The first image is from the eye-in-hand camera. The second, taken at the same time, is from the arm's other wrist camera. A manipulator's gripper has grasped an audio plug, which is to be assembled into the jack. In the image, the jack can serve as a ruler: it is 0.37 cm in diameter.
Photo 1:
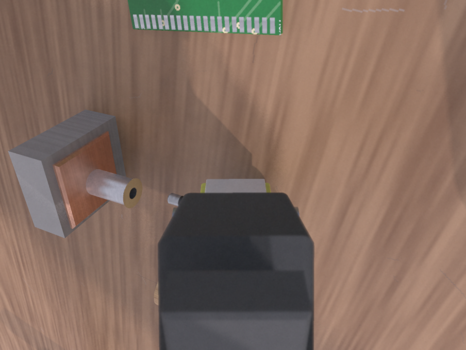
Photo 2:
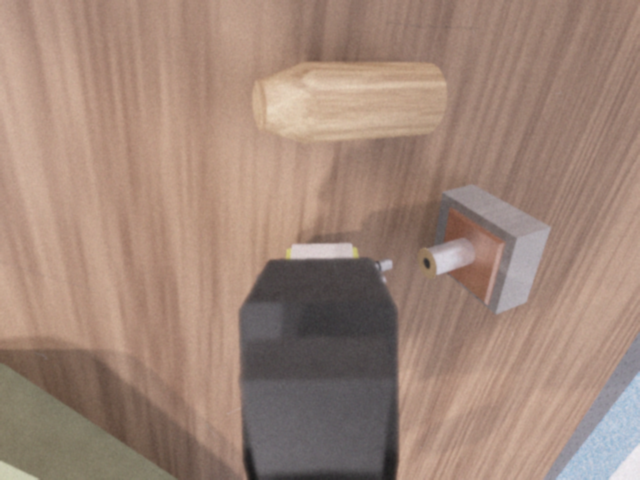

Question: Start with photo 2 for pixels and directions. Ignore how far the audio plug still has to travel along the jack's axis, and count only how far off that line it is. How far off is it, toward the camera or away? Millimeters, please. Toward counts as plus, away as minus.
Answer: -2.2 mm

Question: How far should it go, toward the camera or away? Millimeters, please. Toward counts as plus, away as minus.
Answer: +2.2 mm

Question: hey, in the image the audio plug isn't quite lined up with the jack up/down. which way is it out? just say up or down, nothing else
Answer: up

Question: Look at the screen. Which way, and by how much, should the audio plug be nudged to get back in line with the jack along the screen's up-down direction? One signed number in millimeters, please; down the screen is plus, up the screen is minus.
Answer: +3.5 mm

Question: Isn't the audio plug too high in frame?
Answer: Yes
